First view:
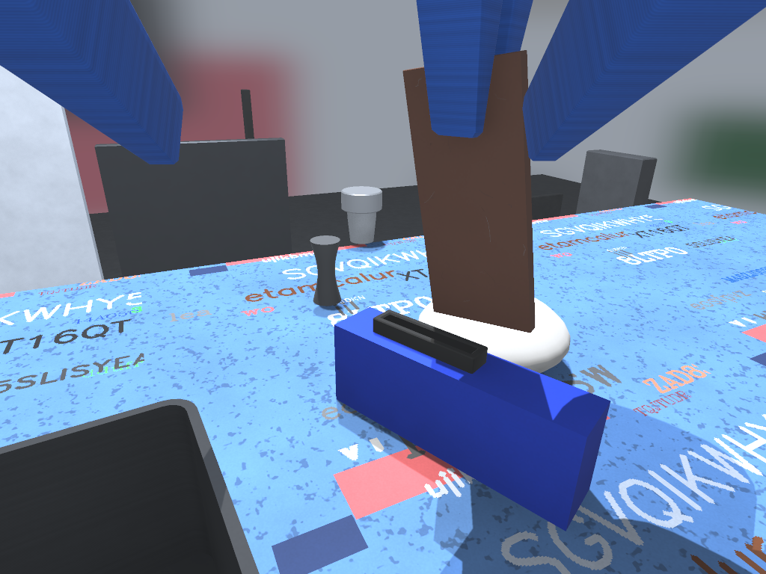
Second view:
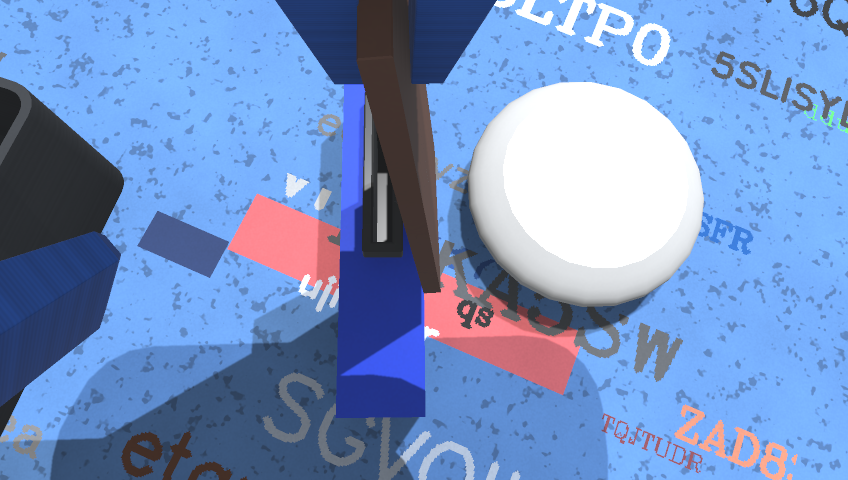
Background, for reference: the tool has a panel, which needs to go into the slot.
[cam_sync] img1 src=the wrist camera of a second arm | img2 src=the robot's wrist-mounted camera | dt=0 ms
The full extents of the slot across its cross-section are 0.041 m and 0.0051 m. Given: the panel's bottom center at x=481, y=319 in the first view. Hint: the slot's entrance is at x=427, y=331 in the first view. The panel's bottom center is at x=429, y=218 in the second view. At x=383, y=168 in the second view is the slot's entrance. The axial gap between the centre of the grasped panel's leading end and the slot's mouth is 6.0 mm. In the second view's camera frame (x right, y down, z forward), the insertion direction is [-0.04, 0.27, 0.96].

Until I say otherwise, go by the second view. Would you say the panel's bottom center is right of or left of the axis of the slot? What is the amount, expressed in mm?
right, 12.7 mm

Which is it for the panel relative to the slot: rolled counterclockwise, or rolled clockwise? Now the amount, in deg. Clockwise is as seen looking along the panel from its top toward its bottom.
counterclockwise, 1 degree

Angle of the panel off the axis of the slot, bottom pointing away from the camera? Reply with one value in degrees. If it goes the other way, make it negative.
-6

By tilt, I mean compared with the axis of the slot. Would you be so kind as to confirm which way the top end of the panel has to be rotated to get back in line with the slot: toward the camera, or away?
Toward

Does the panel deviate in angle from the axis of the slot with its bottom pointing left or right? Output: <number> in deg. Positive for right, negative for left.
8

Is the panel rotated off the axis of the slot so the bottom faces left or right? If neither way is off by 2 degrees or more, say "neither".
right

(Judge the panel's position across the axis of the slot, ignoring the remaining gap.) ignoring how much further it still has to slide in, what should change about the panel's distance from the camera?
make it farther

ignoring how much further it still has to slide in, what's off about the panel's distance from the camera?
it's too close
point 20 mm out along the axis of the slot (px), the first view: x=429, y=283
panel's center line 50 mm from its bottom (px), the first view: x=470, y=189
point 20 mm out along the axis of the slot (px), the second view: x=381, y=136
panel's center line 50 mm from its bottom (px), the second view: x=408, y=106
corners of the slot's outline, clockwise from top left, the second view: x=374, y=99, x=392, y=99, x=392, y=241, x=372, y=241
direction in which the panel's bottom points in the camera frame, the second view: [0.08, 0.37, 0.92]
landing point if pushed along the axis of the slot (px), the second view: x=428, y=224
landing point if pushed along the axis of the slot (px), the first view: x=479, y=333
